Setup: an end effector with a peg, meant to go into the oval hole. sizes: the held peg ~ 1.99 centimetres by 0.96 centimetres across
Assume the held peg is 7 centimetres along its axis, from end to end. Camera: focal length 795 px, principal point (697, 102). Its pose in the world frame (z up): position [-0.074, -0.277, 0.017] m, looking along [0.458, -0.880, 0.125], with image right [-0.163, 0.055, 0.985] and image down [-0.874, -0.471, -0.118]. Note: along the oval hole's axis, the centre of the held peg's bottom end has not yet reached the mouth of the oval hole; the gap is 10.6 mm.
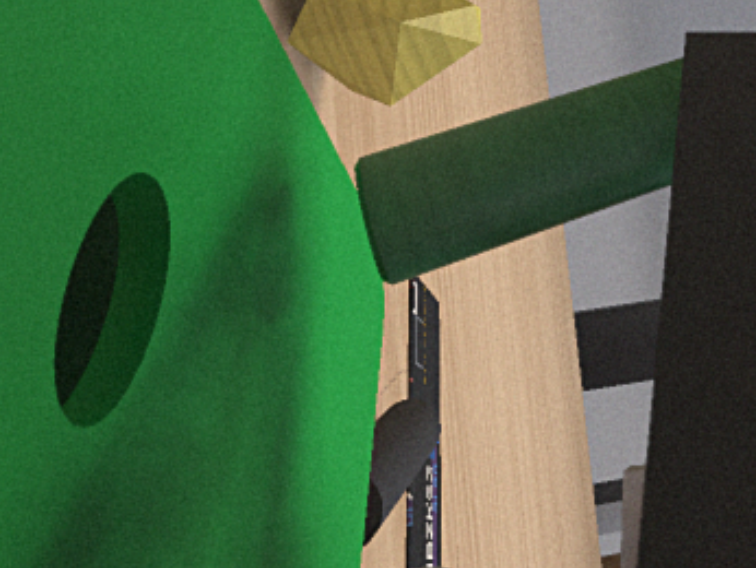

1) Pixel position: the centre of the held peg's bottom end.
(368, 220)
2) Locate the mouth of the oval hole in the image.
(119, 288)
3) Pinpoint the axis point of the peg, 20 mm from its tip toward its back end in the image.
(523, 169)
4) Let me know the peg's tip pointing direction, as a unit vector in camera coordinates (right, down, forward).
[-0.91, 0.30, -0.29]
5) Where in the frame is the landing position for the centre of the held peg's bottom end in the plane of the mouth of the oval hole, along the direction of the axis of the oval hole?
(280, 232)
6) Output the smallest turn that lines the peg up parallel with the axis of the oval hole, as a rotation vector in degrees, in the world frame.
[-3, -14, 0]
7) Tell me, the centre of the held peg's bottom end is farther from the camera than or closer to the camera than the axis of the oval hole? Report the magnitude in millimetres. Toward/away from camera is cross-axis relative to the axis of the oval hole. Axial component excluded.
33 mm farther
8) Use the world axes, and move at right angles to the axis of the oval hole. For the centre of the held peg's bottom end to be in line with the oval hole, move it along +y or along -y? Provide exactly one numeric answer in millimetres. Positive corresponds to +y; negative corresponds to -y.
30
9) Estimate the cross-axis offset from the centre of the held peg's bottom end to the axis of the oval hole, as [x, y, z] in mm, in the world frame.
[-15.2, 29.8, 0.0]
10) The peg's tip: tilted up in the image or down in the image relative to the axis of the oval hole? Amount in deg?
11.9° down
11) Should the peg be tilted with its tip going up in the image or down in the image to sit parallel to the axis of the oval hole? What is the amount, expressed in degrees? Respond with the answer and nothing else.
11.9° up
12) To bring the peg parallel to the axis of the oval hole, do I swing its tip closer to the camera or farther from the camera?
farther
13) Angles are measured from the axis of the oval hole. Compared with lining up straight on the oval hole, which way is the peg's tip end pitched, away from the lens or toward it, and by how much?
Toward the lens, 8.5°
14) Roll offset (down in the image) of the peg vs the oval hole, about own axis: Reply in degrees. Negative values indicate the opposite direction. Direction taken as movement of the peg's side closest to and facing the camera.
0.0
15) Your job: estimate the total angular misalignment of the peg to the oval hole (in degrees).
14.6
